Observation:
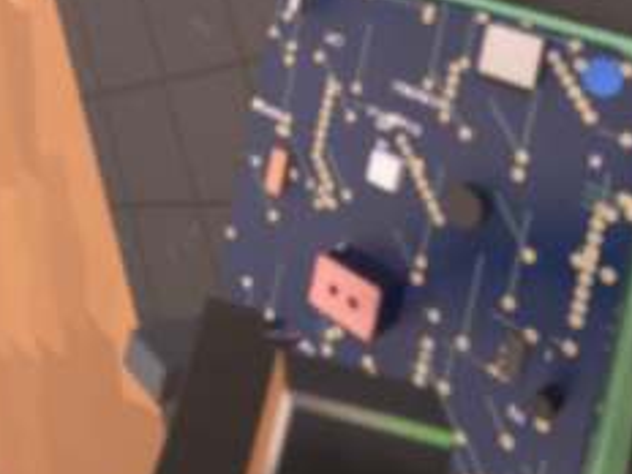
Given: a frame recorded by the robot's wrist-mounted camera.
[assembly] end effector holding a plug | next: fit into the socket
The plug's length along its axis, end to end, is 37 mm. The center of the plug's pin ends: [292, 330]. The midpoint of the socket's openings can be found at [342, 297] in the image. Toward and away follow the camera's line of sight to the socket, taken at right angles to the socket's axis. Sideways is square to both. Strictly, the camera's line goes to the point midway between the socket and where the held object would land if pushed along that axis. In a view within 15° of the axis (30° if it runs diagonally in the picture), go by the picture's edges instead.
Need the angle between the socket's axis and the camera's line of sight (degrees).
39°
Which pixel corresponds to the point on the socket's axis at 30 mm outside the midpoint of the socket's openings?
[245, 339]
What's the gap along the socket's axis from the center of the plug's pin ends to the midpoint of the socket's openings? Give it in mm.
12 mm
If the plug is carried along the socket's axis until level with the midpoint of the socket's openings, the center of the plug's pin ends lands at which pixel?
[328, 313]
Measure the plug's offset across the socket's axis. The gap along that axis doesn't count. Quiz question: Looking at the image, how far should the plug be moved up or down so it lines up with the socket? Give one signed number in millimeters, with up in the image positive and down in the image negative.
+2 mm
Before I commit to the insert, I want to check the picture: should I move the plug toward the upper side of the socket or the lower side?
Move it toward the upper side in the picture.
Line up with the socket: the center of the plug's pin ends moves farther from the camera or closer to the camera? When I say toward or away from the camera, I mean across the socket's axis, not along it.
closer
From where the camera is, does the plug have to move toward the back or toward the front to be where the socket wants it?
front
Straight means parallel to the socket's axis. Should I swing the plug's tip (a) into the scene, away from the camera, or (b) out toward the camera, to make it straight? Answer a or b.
a
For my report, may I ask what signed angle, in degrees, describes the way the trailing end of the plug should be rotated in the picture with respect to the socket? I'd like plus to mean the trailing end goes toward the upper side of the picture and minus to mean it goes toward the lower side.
-7°
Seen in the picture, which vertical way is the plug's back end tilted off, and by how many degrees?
Up, 7°
